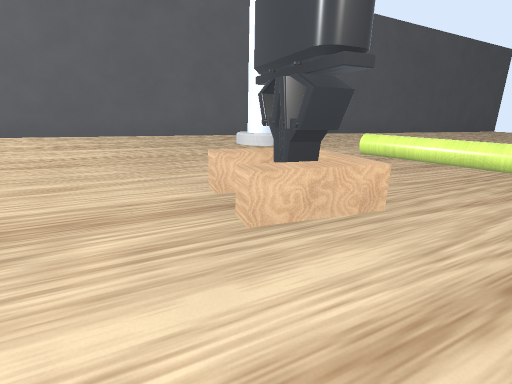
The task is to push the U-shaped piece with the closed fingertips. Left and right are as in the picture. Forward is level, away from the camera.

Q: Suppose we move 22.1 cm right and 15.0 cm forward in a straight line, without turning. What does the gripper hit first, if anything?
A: The U-shaped piece
